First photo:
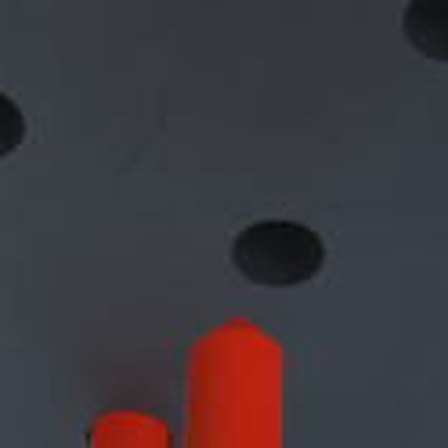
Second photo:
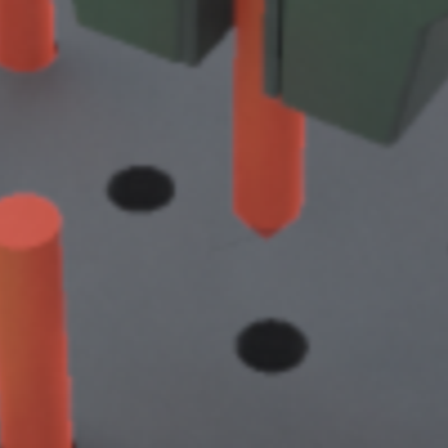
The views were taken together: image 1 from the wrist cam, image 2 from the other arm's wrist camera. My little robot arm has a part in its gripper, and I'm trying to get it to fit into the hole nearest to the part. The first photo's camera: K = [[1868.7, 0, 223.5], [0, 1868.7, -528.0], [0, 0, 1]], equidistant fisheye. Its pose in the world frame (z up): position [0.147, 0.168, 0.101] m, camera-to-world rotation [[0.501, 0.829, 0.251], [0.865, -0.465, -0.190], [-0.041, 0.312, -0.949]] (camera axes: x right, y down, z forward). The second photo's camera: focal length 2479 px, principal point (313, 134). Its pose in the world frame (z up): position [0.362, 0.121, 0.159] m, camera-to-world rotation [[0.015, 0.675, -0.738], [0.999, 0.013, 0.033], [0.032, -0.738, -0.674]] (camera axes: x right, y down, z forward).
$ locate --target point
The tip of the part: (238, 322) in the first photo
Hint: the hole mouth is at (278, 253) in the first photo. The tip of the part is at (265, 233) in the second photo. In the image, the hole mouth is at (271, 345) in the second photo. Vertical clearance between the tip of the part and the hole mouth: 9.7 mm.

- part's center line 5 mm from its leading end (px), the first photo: (235, 379)
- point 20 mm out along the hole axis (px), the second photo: (276, 171)
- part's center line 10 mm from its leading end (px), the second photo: (268, 144)
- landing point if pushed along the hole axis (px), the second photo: (263, 314)
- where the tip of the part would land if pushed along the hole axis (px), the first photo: (243, 222)

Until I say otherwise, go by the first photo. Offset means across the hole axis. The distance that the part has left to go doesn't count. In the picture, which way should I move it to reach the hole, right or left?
right

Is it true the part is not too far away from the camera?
Yes
